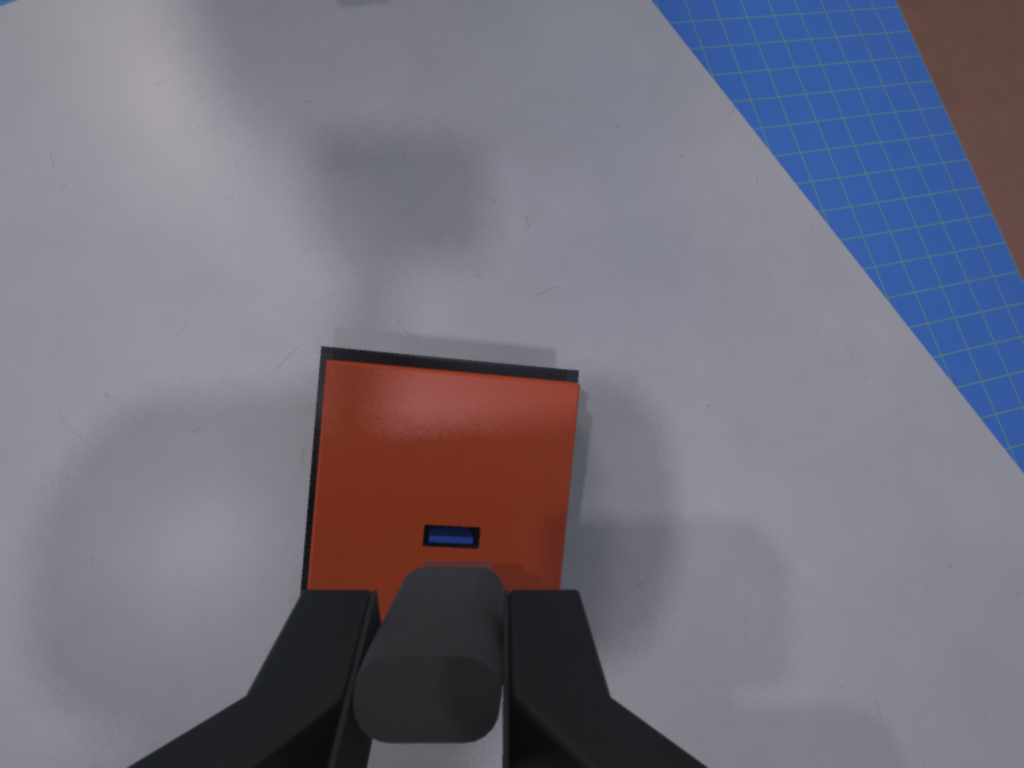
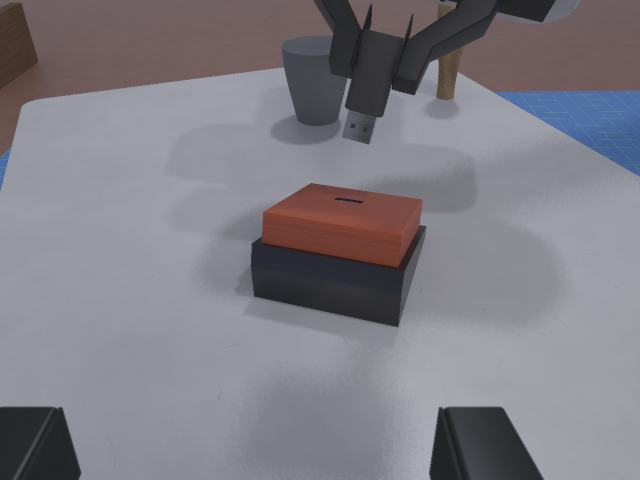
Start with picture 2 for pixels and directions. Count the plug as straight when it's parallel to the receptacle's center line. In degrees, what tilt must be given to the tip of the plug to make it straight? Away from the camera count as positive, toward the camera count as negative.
-2°
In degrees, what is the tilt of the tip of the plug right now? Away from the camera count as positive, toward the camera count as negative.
+2°
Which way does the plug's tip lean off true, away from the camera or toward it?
Away
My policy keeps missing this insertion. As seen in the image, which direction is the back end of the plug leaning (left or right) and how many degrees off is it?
Right, 9 degrees
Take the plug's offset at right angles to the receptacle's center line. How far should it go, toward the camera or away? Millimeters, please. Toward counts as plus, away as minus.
-1 mm
